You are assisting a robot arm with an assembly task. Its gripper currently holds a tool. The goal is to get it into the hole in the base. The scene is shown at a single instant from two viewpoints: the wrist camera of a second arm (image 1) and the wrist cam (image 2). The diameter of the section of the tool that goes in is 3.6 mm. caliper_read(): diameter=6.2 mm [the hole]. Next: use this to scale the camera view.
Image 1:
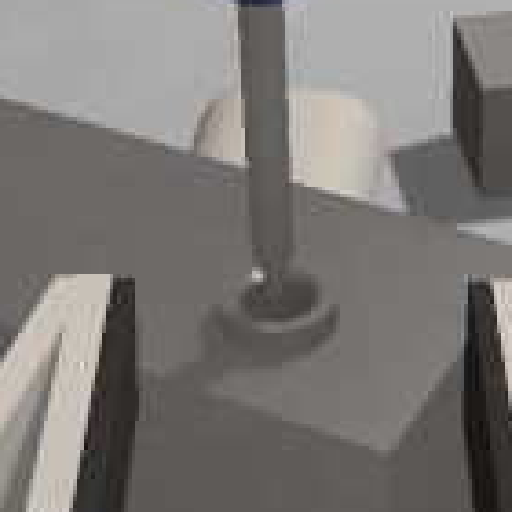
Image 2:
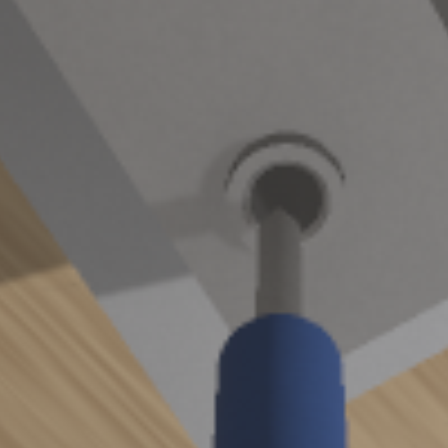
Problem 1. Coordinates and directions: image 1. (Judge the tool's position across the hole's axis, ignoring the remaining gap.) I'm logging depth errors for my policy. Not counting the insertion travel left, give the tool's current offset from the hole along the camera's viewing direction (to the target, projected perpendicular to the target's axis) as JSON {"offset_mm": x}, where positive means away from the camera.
{"offset_mm": -0.9}

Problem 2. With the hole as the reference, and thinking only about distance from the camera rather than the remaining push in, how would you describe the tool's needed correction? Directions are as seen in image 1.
Further from the camera

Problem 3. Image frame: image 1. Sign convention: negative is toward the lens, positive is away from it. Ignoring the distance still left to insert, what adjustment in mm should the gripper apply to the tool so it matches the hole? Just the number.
0.9
